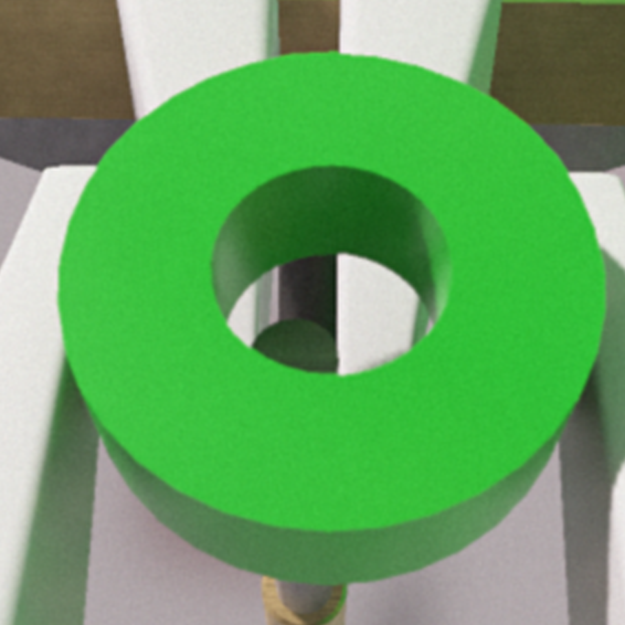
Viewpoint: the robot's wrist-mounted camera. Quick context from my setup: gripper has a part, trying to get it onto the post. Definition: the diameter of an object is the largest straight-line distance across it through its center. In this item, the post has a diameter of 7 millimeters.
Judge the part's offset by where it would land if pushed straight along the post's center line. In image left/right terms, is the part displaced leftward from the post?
No

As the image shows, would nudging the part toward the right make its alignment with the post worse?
Yes

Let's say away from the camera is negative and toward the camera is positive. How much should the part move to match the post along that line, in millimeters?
-1.0 mm

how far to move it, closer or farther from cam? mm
farther, 1.0 mm
